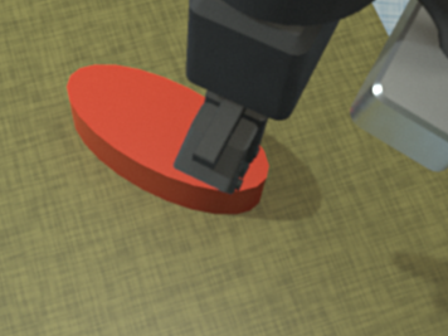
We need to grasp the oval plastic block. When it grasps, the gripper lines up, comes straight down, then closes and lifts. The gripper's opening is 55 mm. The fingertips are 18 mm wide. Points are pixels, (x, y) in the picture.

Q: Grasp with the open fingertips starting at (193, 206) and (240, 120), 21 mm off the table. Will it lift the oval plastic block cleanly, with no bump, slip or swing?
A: Yes
